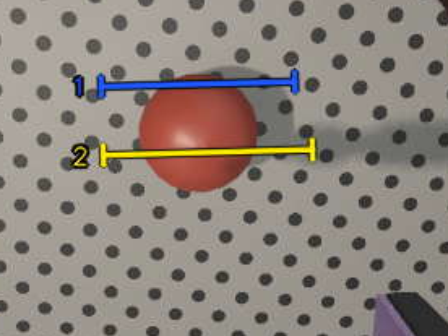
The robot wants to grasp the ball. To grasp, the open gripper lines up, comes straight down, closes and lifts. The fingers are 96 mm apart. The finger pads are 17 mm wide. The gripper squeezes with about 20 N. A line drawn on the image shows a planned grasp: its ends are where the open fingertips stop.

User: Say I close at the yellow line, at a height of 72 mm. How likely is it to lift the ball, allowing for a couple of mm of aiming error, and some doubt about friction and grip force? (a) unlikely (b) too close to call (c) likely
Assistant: a
